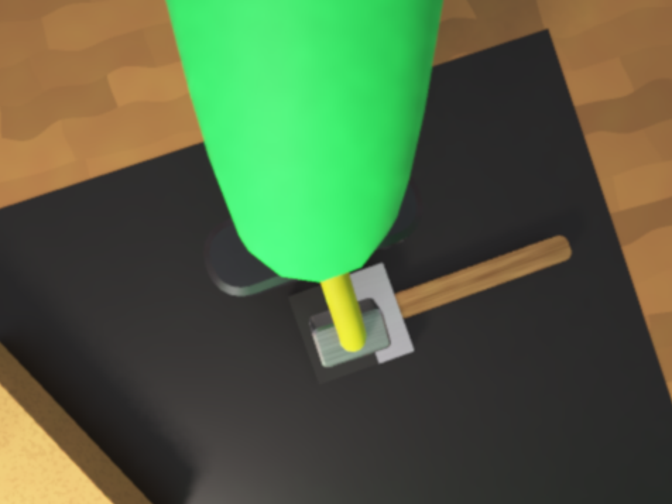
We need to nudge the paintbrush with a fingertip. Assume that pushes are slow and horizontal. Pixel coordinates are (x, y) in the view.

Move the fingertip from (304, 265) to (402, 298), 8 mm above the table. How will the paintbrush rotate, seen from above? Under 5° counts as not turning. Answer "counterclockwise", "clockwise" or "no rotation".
no rotation
